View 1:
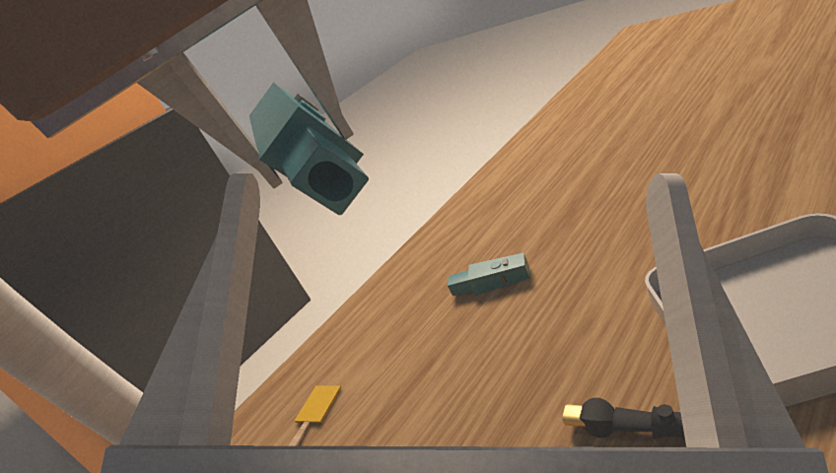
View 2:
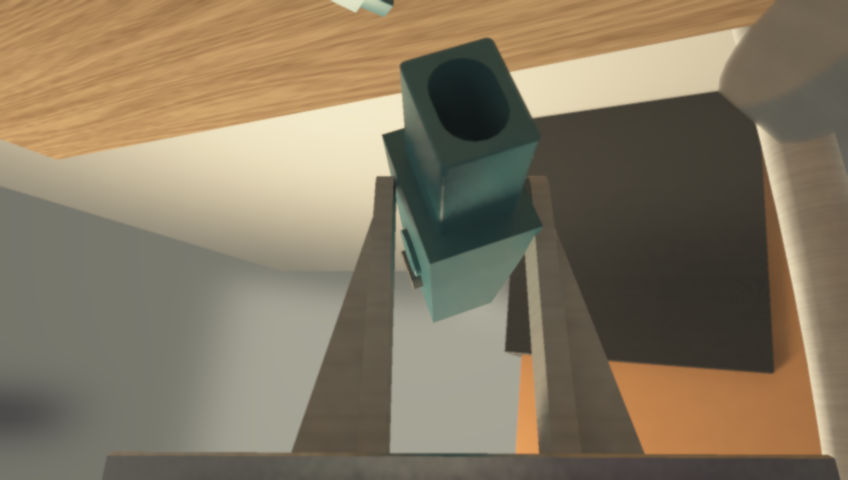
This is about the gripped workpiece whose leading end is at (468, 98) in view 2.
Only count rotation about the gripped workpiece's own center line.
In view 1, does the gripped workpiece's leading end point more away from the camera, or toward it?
toward
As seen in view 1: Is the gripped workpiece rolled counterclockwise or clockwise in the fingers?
counterclockwise
